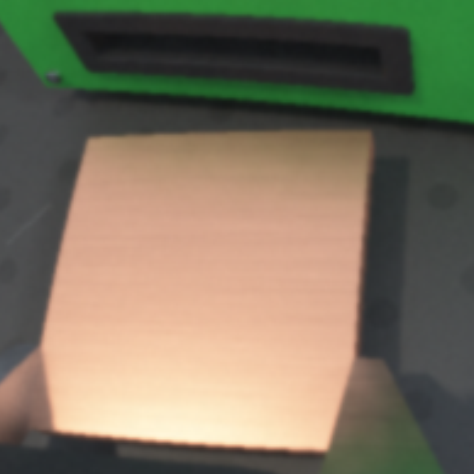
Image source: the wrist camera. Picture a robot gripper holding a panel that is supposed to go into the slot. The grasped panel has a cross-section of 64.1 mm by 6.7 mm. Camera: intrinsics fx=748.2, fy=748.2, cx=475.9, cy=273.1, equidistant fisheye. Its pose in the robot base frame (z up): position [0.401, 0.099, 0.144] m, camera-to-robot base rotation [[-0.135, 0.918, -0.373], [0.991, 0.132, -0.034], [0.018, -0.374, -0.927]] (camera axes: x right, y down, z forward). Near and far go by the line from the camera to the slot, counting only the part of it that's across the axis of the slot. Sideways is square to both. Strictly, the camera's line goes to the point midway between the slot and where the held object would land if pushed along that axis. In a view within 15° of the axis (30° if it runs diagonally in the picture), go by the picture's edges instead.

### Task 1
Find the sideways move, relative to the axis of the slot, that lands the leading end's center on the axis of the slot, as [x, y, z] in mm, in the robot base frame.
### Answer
[0.0, 0.1, 14.9]
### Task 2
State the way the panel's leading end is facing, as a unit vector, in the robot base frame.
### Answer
[-0.99, -0.13, 0.00]
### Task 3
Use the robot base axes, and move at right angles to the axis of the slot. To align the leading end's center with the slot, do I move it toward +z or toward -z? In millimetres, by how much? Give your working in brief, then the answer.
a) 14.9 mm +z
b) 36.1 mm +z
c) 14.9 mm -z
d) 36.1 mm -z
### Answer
Move to the right ≈ -6.6 mm, along [0.00, 0.89, -0.45]
Move away from the viewer ≈ -13.4 mm, along [0.00, -0.45, -0.89]
z: -6.6 × -0.45 + -13.4 × -0.89 = 14.9 mm
Answer: a
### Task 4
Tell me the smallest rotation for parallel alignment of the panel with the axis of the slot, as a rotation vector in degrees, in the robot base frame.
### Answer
[0, 0, -7]
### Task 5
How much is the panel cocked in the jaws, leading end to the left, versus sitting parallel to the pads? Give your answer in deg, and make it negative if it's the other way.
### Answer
0
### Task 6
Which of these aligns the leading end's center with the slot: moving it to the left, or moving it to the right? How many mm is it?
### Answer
6.6 mm left
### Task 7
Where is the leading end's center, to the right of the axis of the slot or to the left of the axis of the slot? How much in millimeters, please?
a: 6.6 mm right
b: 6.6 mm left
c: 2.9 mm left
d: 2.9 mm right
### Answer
a
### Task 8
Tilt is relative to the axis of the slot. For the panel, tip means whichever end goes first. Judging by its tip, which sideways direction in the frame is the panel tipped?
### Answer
Left
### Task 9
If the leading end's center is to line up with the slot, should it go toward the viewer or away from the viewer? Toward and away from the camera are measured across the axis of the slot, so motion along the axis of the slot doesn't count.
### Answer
toward
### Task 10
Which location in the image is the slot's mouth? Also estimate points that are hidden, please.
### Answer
(224, 51)
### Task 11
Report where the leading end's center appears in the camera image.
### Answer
(225, 140)
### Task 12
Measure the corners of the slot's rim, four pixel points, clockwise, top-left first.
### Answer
(82, 33), (378, 49), (383, 77), (98, 58)
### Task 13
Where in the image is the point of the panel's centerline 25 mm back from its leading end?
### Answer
(206, 247)
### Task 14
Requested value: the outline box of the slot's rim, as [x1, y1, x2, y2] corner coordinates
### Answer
[82, 33, 383, 77]
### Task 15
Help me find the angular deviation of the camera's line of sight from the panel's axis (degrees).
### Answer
59
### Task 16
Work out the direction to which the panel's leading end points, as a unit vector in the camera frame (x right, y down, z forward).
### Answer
[0.01, -0.93, 0.38]
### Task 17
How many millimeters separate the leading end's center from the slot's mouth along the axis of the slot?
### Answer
12.4 mm
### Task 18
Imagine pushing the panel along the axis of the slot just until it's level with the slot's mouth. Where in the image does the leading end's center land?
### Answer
(241, 93)
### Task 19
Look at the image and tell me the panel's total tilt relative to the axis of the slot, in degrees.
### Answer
7
